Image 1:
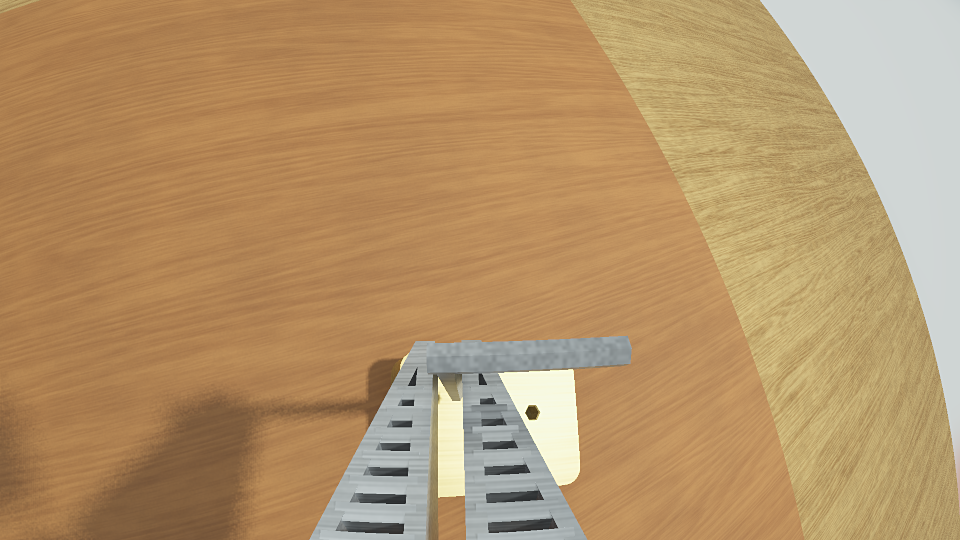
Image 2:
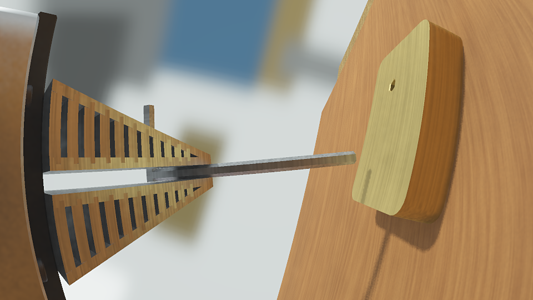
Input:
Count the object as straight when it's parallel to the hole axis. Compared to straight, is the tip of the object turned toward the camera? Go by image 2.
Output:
No

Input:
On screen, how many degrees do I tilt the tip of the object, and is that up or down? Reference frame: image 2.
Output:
20°, down

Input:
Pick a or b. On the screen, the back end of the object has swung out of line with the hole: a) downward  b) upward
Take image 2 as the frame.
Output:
a

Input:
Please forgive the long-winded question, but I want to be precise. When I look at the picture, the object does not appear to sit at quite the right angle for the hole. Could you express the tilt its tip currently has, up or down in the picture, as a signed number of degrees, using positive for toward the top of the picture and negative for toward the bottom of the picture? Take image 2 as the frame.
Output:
+20°

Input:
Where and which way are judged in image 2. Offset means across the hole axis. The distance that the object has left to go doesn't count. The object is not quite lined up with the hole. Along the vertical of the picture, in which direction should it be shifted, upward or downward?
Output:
Upward
